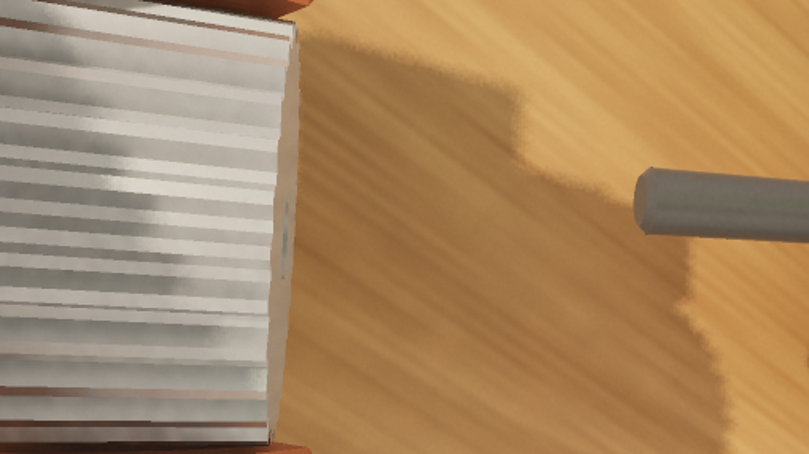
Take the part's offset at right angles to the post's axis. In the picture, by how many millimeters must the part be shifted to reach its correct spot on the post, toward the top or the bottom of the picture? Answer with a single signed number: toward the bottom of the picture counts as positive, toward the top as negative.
-5.2 mm

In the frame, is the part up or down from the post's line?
It's down from the line in the frame.

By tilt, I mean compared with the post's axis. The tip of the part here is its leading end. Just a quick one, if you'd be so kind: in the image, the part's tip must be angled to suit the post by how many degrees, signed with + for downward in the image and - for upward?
-2°

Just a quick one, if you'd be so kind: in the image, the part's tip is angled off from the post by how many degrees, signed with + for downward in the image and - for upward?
+2°

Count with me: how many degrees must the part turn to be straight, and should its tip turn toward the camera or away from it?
2 degrees, toward the camera.

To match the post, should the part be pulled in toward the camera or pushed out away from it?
Pushed out

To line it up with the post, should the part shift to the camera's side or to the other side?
the other side
